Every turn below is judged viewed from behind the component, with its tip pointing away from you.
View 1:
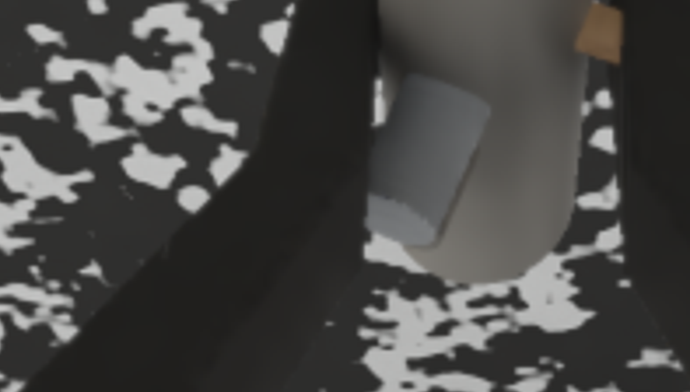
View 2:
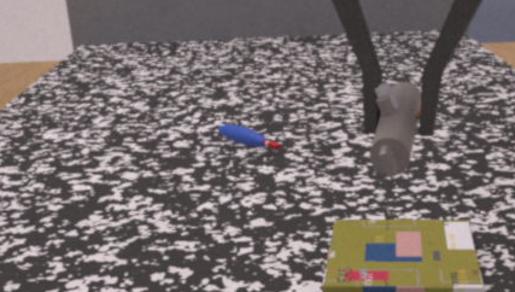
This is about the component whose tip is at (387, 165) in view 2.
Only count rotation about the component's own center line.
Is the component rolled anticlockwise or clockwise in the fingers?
Clockwise
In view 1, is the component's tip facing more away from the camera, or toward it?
Away
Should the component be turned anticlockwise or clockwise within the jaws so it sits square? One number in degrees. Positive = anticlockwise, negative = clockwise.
+21
